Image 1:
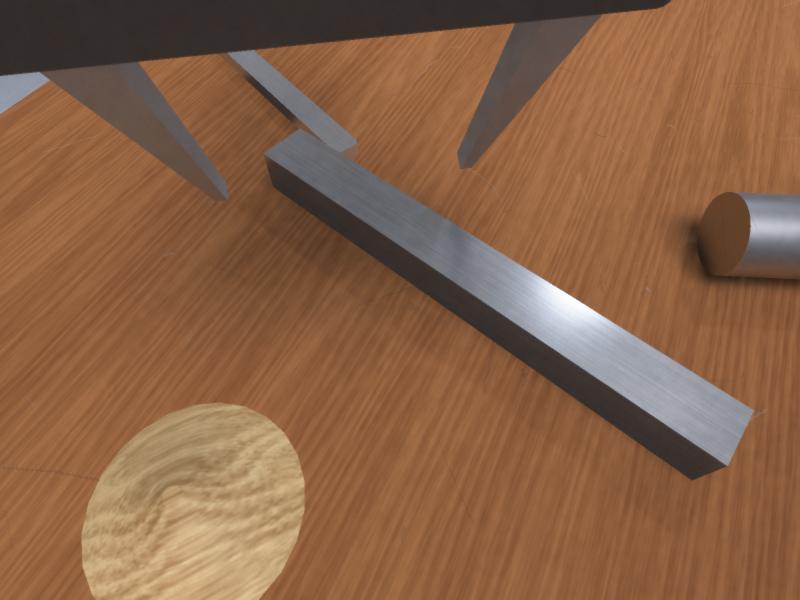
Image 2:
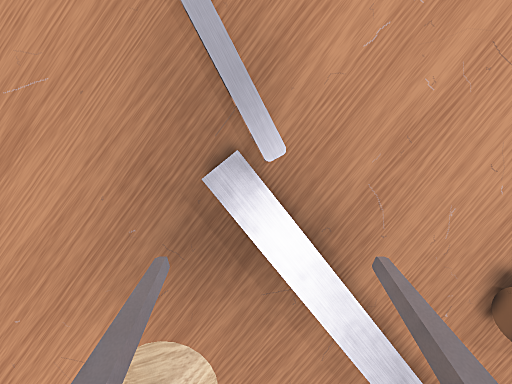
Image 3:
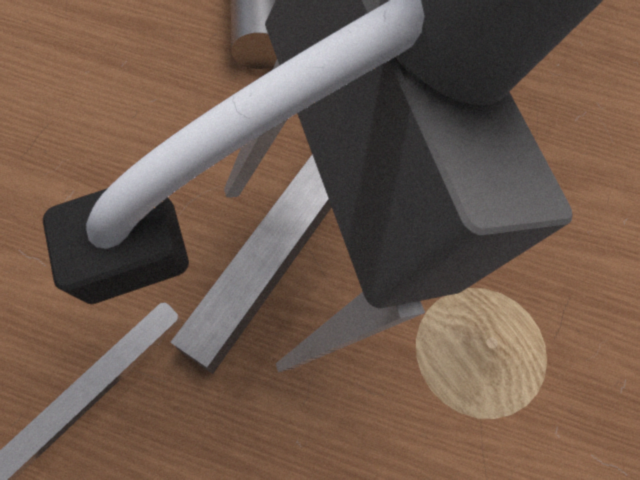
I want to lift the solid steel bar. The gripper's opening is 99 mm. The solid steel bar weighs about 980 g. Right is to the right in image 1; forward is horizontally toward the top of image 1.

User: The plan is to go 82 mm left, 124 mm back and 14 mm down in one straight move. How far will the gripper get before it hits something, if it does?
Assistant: All the way
